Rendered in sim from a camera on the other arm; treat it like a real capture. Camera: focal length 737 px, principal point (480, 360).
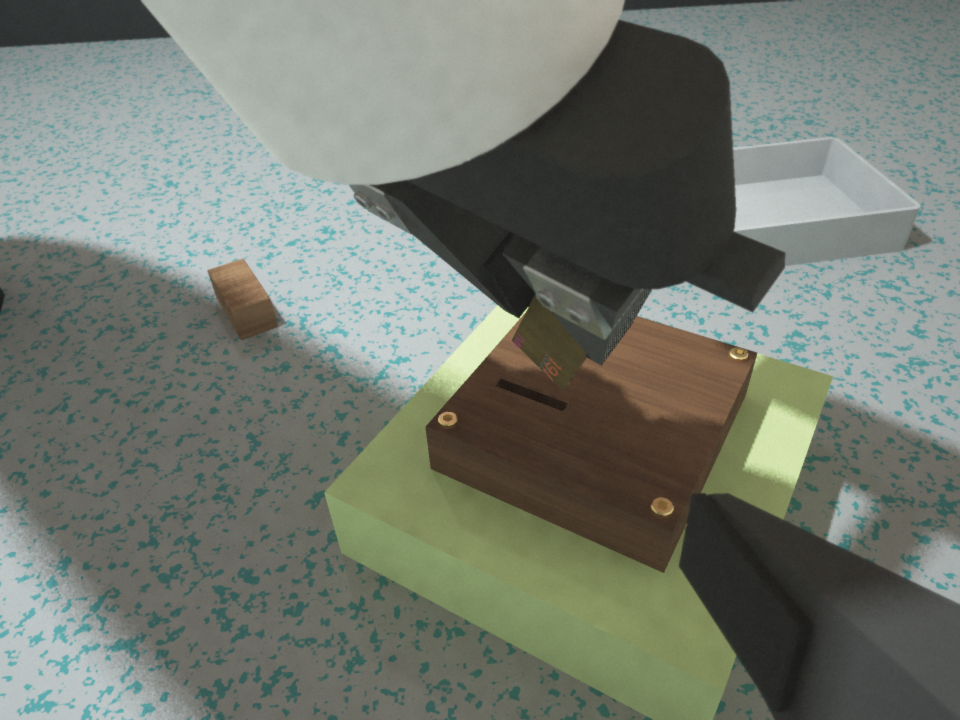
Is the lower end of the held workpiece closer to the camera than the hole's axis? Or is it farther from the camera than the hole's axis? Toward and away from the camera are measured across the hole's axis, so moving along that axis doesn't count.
closer
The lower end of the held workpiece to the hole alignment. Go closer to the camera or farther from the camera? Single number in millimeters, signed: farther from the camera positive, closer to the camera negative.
2.5
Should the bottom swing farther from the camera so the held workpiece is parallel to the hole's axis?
no
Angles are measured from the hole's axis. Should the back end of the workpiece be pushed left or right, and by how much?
Left, 19°
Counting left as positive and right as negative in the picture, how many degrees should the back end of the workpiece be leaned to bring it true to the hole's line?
19°
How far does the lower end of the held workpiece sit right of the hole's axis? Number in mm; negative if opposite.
2.4
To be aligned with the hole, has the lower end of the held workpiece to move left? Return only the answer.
yes
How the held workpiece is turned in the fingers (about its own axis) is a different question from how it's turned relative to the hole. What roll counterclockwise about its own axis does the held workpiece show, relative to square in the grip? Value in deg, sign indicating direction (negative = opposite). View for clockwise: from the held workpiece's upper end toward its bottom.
1
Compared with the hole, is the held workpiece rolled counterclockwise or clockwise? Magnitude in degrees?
13° clockwise
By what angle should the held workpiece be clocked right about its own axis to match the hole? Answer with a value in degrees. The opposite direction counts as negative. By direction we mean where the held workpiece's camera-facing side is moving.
13
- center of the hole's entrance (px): (531, 393)
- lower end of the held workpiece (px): (538, 364)
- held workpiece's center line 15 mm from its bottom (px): (554, 336)
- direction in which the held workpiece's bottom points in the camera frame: [-0.27, 0.57, 0.77]
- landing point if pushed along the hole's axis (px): (538, 398)
